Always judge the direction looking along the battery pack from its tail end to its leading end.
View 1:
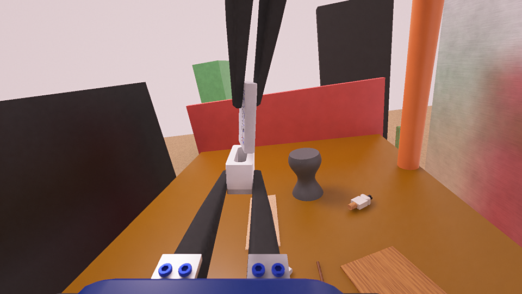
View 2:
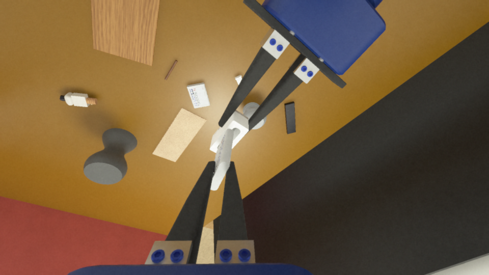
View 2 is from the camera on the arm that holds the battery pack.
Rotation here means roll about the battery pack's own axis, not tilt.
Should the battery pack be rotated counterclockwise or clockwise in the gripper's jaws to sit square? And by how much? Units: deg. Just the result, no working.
counterclockwise, 22°

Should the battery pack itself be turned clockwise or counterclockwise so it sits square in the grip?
counterclockwise
